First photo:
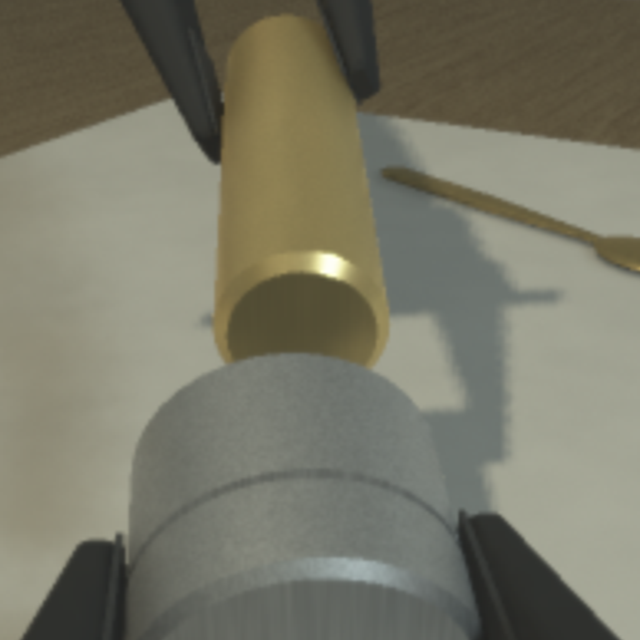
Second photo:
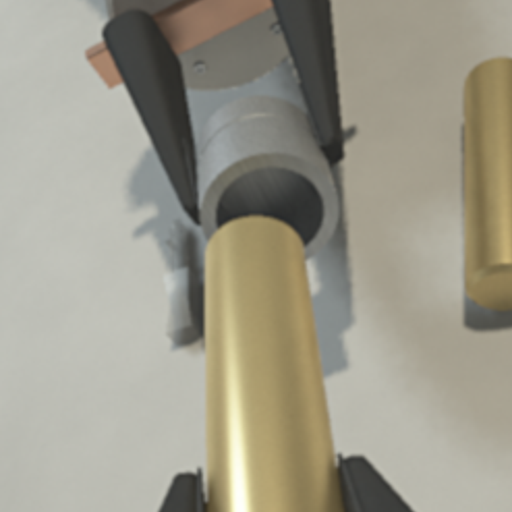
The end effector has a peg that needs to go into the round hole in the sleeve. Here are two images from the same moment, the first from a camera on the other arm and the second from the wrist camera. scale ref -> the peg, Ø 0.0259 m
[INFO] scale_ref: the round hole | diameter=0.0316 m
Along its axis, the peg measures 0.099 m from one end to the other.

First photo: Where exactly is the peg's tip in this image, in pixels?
(302, 335)
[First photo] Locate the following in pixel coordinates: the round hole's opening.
(285, 476)
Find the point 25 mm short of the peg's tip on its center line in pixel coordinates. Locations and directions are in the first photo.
(297, 248)
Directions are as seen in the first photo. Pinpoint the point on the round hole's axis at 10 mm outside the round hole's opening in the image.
(280, 428)
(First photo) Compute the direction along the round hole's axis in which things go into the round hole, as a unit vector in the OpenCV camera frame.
[0.12, 0.59, -0.80]
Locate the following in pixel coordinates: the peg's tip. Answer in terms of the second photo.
(254, 253)
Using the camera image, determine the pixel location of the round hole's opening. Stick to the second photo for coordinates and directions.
(270, 216)
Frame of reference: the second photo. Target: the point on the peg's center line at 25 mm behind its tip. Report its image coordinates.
(259, 318)
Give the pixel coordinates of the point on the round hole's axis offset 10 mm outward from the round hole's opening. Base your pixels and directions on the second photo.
(273, 236)
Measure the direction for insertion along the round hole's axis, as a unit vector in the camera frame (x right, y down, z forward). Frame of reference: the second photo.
[-0.14, -0.70, 0.70]
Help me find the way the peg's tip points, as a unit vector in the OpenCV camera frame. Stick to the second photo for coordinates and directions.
[-0.10, -0.72, 0.69]
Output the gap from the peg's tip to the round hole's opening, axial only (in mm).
23.0
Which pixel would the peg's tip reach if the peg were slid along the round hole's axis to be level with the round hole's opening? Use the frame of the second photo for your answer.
(247, 205)
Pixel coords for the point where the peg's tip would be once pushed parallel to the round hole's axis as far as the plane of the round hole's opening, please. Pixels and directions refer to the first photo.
(316, 437)
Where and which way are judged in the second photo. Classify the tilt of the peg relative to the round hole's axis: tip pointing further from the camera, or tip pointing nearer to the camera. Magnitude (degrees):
1° nearer
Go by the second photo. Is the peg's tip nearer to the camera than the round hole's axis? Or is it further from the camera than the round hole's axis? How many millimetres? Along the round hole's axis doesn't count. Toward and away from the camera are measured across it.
4.8 mm nearer
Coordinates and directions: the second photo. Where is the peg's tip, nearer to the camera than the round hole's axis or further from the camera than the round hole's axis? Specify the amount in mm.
4.8 mm nearer
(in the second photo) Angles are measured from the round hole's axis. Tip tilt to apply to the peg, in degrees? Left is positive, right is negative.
+2°
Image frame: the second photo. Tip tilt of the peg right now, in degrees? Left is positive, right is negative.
-2°
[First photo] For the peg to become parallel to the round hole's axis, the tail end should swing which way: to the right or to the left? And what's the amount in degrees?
3° left
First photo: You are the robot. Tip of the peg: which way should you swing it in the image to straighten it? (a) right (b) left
a
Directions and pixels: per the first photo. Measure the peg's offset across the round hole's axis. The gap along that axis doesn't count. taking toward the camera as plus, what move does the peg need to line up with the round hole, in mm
-6.0 mm
